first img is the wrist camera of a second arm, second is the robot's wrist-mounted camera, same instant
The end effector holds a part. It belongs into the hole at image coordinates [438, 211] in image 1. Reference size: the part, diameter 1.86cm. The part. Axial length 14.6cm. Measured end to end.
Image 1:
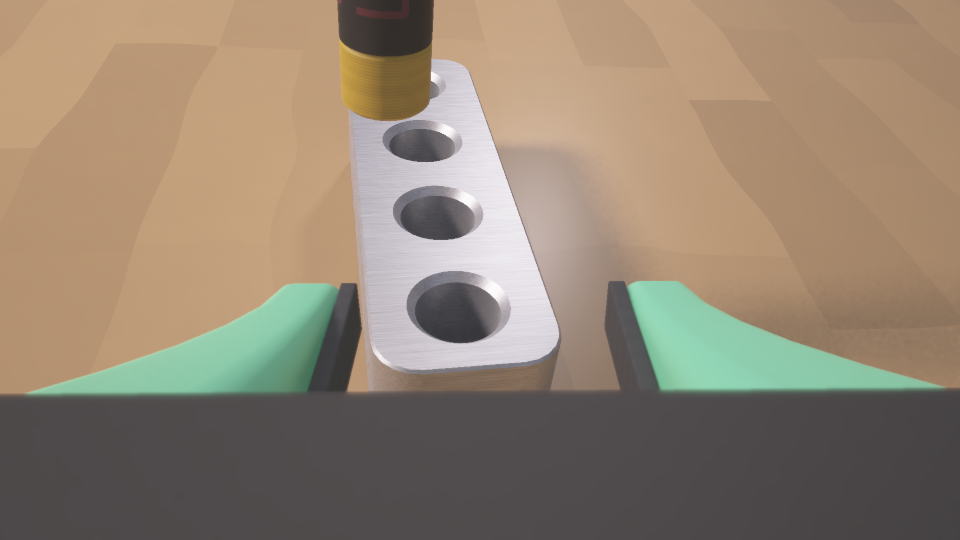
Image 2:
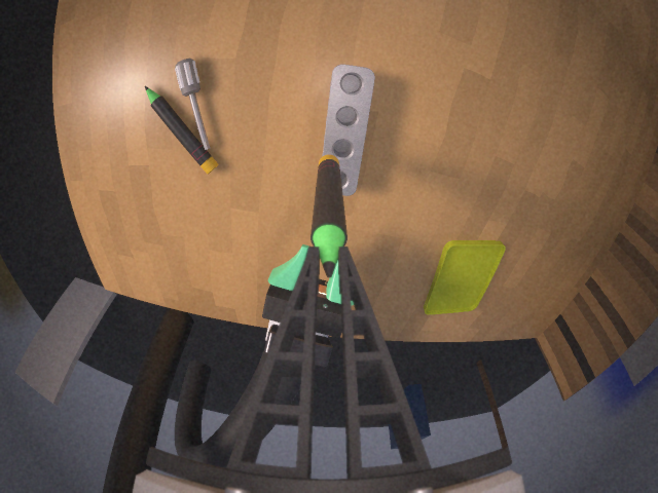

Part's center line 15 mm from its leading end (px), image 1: (386,33)
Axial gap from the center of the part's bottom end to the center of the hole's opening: 34.5 mm
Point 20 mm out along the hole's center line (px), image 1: (442,143)
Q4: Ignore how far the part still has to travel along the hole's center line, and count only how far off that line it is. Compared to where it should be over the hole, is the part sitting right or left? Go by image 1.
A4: left
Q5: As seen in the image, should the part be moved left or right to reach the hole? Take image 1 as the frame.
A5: Right
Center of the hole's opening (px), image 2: (342,149)
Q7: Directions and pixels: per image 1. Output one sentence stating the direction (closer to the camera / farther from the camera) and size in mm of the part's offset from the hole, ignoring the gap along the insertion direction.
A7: The part is 7.7 mm closer to the camera.
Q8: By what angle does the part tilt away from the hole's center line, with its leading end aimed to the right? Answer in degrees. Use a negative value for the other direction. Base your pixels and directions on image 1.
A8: 0
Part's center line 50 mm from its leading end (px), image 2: (329,185)
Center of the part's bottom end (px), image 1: (386,101)
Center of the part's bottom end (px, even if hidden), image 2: (329,163)
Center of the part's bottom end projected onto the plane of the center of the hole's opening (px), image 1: (386,228)
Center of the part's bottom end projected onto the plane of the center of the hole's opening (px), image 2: (329,153)
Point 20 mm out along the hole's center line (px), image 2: (343,154)
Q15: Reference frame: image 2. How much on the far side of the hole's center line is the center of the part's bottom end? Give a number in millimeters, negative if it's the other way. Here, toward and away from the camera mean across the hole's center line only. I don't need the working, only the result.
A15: 3.1
